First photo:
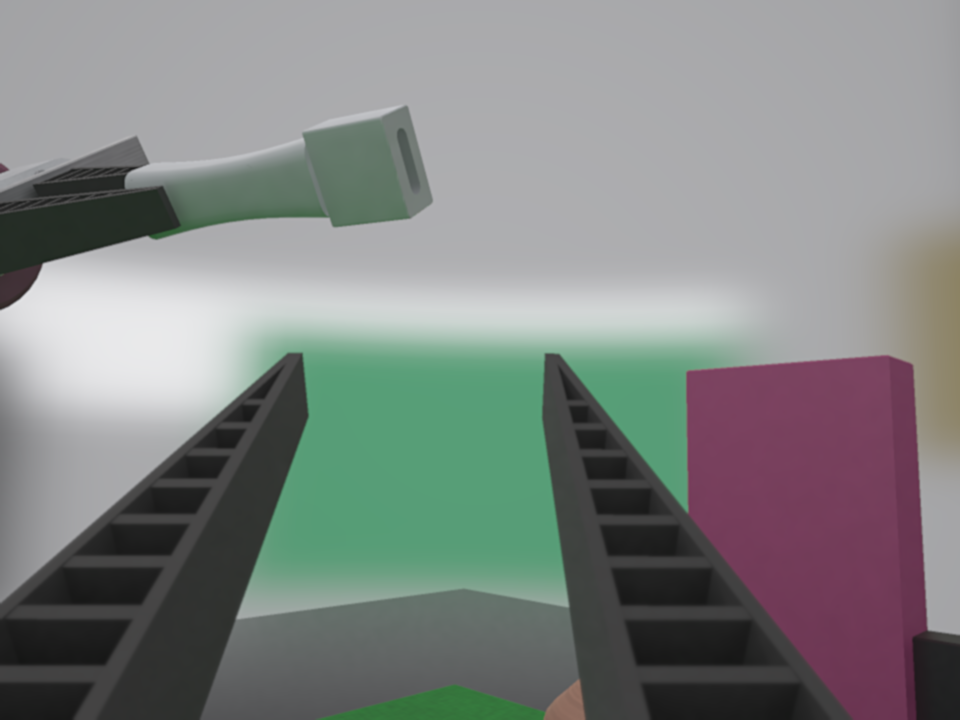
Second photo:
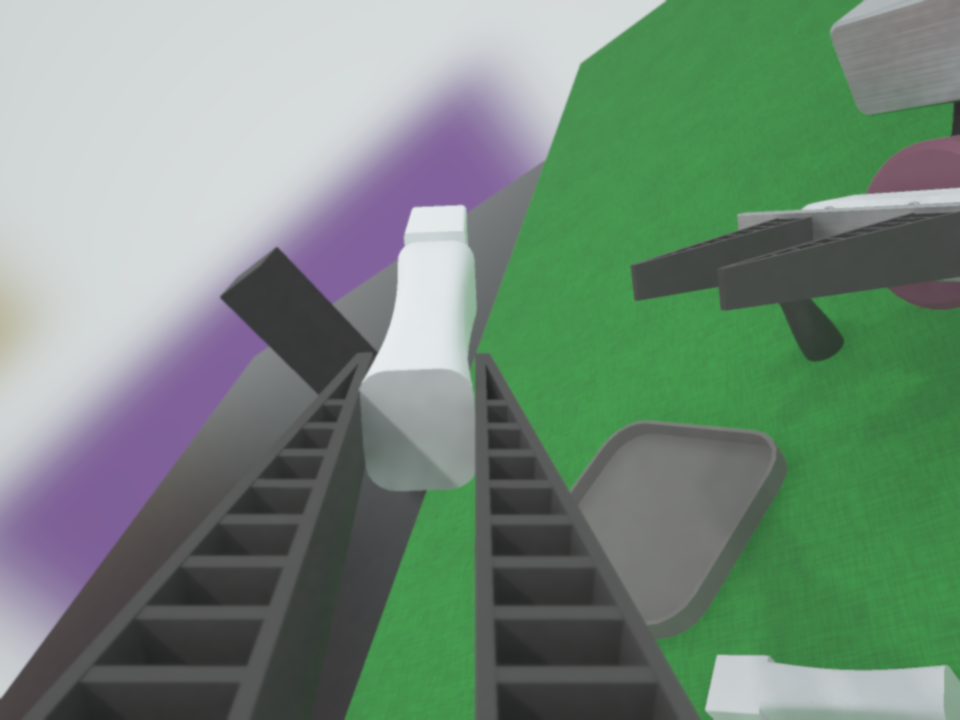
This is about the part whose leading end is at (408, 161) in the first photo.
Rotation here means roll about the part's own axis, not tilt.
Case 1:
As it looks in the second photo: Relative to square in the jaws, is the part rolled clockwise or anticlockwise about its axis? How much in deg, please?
anticlockwise, 3 deg

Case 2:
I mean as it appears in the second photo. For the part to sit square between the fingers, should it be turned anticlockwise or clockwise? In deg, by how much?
clockwise, 3 deg
